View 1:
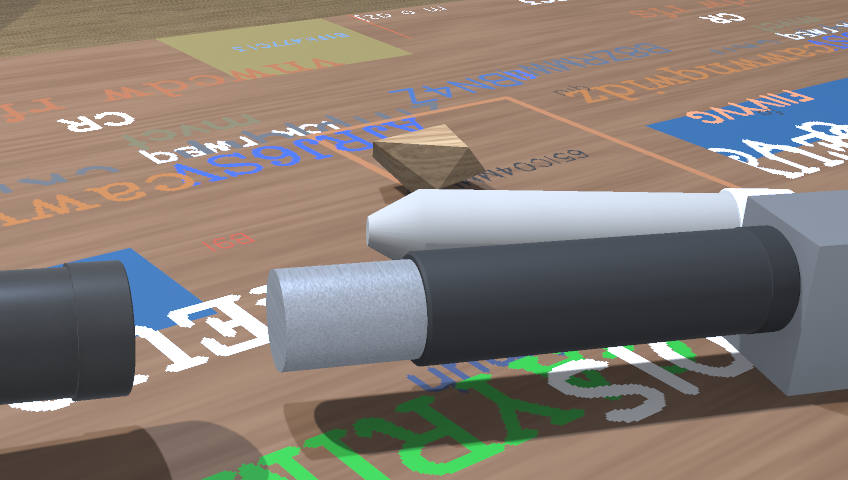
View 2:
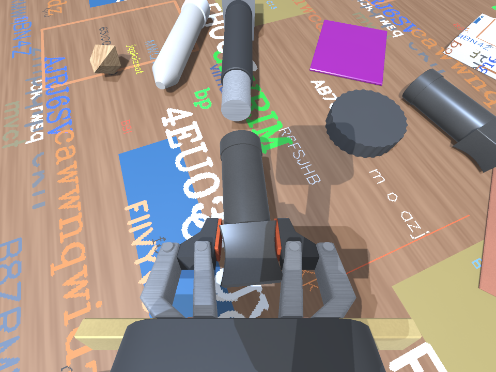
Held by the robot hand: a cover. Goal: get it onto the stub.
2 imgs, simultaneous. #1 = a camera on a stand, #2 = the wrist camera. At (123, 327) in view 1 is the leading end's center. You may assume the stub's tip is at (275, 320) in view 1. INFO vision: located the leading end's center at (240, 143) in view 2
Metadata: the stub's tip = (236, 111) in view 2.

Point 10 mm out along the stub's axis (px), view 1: (226, 324)
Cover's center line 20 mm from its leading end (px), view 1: (13, 336)
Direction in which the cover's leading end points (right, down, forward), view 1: [0.92, -0.05, 0.40]
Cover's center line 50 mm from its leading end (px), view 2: (246, 218)
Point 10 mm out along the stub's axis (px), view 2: (235, 122)
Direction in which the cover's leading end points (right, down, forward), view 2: [-0.09, -0.88, 0.46]
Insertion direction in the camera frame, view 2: [0.00, -0.91, 0.42]
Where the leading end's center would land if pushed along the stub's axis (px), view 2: (240, 107)
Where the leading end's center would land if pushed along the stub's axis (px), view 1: (279, 314)

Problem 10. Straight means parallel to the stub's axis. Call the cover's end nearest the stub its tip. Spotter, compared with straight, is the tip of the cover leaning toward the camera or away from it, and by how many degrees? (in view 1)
Away from the camera, 5.7°

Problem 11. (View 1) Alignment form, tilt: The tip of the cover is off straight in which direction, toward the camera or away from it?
The tip is off straight by 5.7° away from the camera.

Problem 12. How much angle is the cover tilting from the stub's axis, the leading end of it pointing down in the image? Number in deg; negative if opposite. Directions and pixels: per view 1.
0.3

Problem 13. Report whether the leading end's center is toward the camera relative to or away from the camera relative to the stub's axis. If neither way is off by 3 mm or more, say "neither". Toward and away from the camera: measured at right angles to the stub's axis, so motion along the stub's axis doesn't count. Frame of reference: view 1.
Toward
